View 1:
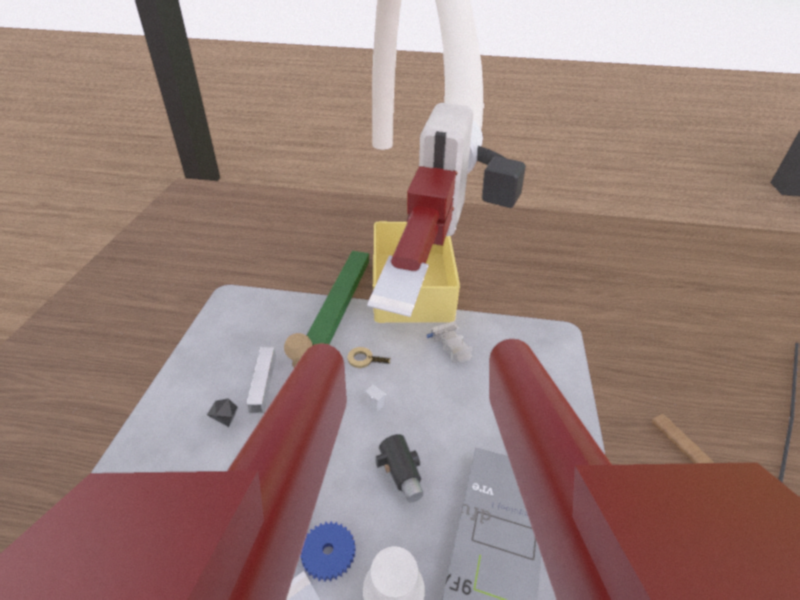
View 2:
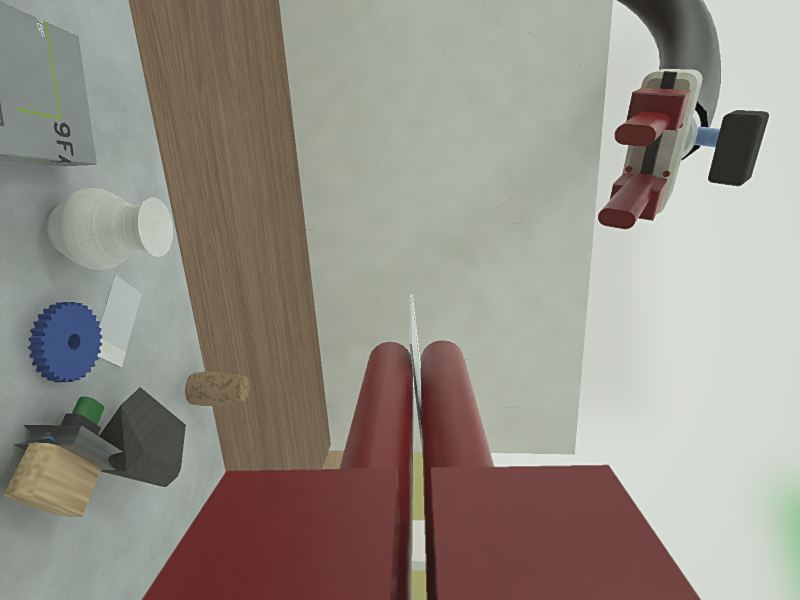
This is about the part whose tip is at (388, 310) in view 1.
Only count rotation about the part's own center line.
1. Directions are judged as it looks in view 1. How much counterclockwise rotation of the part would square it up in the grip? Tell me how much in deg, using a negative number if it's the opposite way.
4

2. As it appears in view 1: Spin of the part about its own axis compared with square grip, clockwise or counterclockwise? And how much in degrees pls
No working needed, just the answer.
clockwise, 4 deg

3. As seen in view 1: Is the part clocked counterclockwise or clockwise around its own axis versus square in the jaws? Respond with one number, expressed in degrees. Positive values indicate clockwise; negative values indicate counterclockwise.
4
